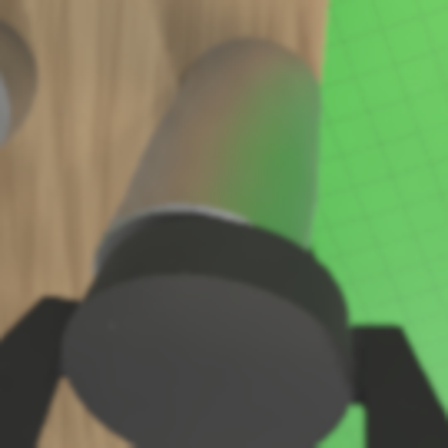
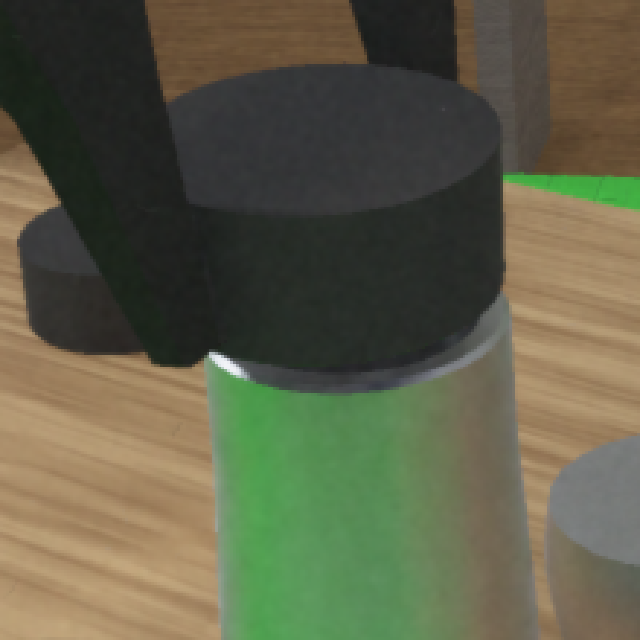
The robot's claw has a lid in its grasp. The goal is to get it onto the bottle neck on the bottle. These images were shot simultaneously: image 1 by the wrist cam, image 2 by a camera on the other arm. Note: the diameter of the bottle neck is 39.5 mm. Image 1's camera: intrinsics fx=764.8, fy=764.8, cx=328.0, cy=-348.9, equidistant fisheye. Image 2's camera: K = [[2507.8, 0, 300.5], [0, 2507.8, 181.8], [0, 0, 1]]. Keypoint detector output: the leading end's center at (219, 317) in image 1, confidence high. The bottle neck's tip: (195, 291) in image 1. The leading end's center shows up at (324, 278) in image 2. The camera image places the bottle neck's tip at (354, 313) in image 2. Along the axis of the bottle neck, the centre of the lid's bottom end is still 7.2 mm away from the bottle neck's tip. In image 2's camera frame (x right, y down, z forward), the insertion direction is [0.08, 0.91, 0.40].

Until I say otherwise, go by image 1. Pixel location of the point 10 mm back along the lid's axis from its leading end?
(212, 349)

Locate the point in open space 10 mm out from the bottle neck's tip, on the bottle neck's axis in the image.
(186, 321)

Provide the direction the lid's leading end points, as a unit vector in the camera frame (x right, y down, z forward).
[-0.01, 0.24, 0.97]

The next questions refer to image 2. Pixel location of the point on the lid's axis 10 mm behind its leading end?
(320, 205)

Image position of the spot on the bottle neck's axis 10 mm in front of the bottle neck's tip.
(348, 241)

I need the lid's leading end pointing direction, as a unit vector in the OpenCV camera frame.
[0.06, 0.90, 0.43]

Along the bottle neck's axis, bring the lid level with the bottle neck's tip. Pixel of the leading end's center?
(329, 330)

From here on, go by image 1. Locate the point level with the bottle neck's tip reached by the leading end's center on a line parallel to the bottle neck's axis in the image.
(224, 295)

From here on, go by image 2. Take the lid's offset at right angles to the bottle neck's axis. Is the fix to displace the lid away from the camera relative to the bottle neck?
Yes

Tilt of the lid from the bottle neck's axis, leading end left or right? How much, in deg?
1° left

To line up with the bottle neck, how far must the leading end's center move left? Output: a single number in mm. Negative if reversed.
-3.4

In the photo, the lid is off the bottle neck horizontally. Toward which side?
The left side

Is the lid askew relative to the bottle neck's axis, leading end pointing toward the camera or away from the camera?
Away

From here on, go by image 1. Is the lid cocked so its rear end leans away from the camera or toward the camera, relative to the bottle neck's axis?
Toward

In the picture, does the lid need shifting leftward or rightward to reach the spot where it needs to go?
It needs shifting leftward.

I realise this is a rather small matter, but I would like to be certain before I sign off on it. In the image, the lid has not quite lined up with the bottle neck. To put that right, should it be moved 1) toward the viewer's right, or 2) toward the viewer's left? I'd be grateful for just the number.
2

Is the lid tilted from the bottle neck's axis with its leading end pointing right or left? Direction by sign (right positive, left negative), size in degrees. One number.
0
